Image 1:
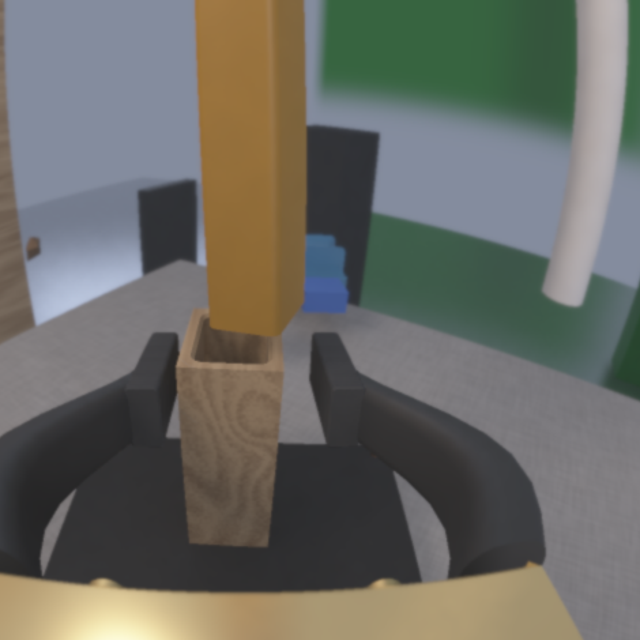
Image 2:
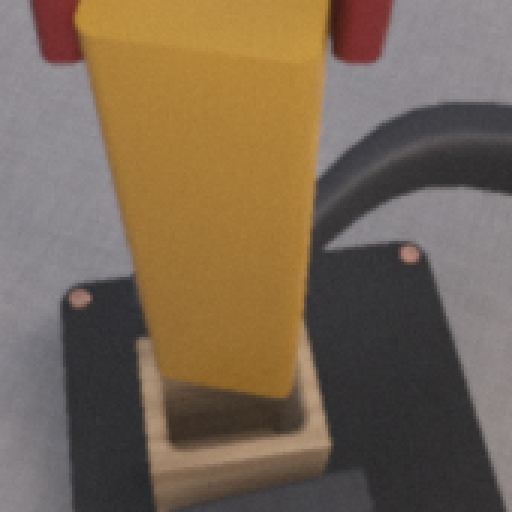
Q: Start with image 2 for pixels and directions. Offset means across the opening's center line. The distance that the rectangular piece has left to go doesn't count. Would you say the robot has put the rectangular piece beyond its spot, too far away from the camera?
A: Yes
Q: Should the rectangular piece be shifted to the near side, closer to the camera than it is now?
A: Yes
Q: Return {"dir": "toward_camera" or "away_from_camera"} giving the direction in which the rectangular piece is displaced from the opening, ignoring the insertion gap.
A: {"dir": "away_from_camera"}
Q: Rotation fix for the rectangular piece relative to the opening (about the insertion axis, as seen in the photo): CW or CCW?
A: CCW
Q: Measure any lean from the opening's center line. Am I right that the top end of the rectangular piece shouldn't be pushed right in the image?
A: No
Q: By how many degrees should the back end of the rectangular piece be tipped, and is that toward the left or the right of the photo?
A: 2°, toward the right.
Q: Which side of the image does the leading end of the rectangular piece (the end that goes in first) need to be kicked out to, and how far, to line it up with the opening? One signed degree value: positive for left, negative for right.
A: 2°
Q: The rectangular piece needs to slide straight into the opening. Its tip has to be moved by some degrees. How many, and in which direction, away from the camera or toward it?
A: 4 degrees, toward the camera.
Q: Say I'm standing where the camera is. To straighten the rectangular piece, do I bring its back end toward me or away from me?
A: Away
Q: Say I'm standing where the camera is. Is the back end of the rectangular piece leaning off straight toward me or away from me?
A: Toward
